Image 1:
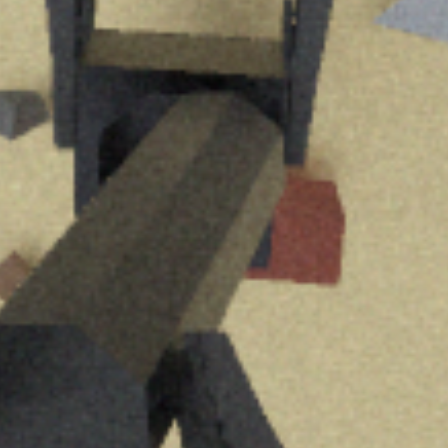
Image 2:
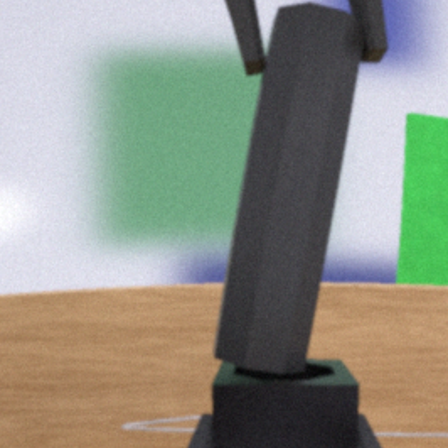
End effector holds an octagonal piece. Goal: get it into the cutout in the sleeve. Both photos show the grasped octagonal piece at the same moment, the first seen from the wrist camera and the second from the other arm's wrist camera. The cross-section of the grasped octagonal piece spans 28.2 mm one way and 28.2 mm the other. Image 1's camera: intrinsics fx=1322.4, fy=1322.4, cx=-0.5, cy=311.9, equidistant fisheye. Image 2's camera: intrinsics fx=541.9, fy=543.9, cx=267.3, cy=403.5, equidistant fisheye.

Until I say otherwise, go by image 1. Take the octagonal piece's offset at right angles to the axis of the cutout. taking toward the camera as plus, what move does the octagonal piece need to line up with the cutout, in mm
-4.5 mm
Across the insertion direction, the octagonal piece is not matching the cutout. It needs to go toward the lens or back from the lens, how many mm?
Back from the lens, 4.5 mm.
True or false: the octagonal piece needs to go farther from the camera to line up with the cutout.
True
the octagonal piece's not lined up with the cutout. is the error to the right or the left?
to the right
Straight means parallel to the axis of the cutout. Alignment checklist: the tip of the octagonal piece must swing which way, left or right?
left
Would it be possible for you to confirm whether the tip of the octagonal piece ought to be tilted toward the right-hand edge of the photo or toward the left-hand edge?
It ought to be tilted toward the left-hand edge.
